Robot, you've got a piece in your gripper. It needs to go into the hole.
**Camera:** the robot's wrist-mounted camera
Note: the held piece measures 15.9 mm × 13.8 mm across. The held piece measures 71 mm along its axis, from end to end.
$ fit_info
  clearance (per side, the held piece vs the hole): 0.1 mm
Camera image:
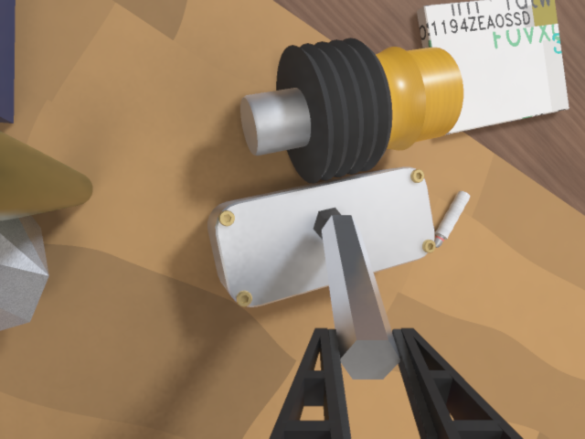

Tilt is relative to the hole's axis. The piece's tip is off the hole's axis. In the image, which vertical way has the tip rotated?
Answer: Up

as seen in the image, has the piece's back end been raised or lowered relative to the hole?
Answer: it's been lowered.

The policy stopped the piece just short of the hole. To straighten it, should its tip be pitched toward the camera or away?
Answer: Its tip should be pitched toward the camera.

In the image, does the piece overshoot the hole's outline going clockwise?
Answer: Yes.

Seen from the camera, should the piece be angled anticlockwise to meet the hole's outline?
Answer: Yes
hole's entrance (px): (329,224)
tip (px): (340,230)
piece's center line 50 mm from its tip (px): (358,307)
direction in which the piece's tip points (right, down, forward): [0.00, -0.45, 0.89]
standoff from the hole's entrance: 0.0108 m
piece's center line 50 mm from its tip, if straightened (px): (411,241)
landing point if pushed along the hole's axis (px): (330,228)
